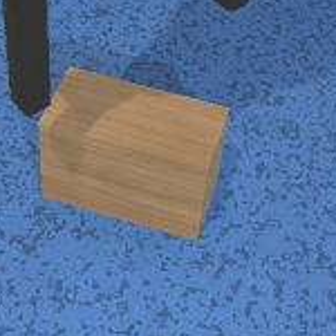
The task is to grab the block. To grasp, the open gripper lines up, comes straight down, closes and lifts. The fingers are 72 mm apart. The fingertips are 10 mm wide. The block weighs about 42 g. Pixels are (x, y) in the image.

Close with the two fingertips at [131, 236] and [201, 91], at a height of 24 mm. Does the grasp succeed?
Yes.
